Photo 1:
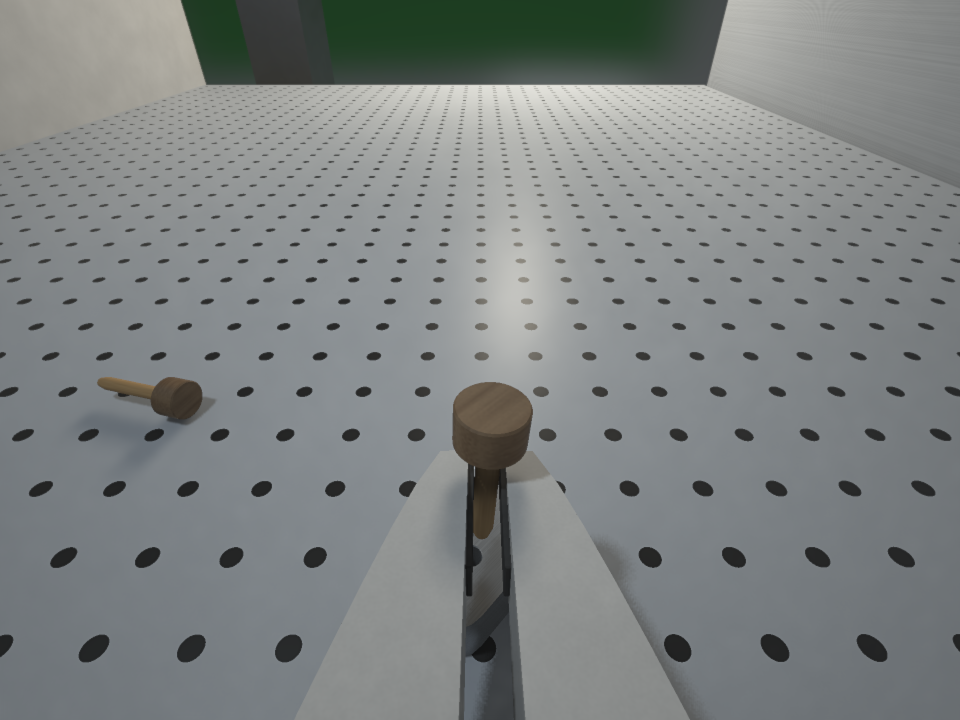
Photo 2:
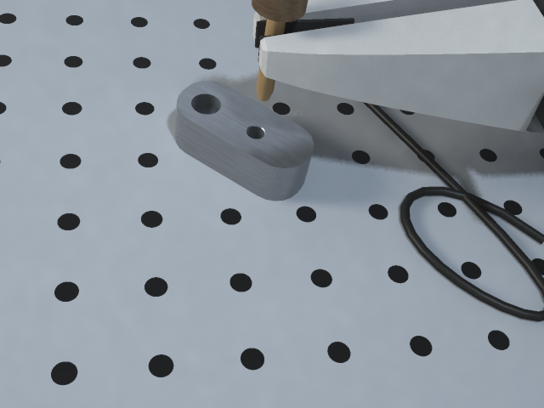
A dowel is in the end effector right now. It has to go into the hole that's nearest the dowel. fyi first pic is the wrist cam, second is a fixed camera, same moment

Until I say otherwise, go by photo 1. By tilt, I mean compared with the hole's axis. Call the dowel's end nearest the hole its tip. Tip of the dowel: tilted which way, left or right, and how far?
2.9° to the left
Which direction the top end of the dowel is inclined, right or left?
It is inclined to the right.
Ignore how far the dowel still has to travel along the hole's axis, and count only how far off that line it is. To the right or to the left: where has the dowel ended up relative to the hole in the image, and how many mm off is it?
To the right, 3.3 mm
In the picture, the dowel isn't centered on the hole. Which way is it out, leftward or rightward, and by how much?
Rightward, 3.3 mm
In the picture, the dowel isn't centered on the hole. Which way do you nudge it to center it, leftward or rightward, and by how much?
Leftward, 3.3 mm
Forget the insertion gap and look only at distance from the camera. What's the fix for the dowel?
Move it away from the camera.
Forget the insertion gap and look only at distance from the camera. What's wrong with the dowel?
Too close to the camera.
